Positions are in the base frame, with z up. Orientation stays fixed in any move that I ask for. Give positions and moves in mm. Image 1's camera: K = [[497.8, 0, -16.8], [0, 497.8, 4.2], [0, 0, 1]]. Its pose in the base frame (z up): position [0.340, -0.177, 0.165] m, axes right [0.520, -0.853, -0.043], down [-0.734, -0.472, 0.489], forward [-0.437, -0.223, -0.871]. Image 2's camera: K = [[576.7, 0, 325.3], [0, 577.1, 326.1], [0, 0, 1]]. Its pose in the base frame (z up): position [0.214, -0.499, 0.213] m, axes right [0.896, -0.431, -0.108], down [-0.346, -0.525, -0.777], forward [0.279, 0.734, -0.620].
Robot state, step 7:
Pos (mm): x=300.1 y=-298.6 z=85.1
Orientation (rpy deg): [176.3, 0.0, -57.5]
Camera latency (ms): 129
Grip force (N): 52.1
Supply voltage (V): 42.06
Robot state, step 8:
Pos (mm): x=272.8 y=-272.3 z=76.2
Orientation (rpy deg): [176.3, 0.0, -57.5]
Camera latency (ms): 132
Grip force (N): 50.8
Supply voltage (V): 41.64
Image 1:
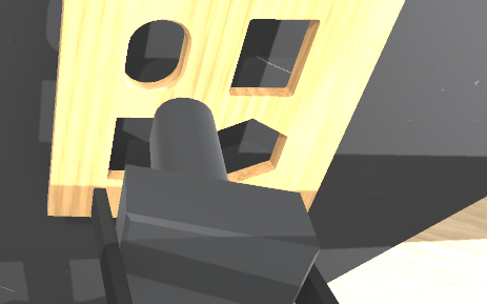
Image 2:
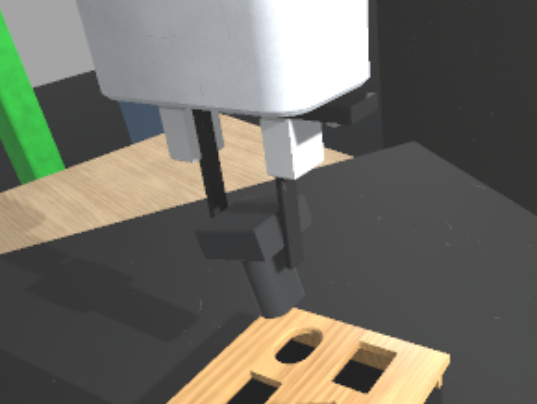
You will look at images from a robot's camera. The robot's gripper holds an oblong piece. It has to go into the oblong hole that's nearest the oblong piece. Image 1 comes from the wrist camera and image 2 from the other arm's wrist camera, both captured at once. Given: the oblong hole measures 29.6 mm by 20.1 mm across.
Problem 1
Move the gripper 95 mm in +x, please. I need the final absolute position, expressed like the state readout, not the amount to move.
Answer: x=367.8 y=-272.3 z=76.2
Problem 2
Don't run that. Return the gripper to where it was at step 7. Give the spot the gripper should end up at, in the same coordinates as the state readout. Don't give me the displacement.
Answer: x=300.1 y=-298.6 z=85.1
